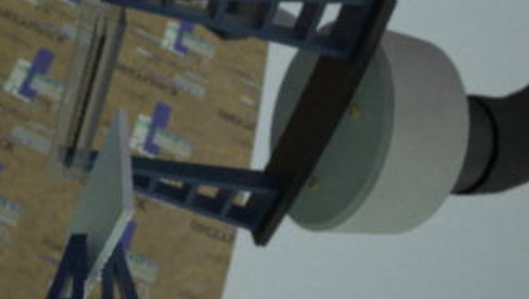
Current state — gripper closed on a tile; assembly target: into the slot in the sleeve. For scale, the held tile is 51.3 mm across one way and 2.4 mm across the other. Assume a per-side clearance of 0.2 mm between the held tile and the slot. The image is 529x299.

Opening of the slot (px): (82, 107)
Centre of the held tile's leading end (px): (94, 174)
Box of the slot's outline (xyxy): [62, 34, 106, 169]
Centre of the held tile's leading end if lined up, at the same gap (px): (80, 140)

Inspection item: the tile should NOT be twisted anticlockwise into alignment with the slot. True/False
False

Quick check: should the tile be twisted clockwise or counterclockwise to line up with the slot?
counterclockwise

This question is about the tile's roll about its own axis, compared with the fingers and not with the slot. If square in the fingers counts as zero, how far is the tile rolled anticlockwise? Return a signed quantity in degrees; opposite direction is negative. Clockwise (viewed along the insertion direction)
-16.8

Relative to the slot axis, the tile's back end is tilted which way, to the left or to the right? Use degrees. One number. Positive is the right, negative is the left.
0.6

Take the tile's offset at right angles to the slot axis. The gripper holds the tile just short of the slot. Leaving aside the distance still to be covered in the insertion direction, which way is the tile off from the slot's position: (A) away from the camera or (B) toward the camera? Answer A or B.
A

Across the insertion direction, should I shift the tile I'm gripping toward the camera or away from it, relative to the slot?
I should shift it toward the camera.
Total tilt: 0.7 degrees
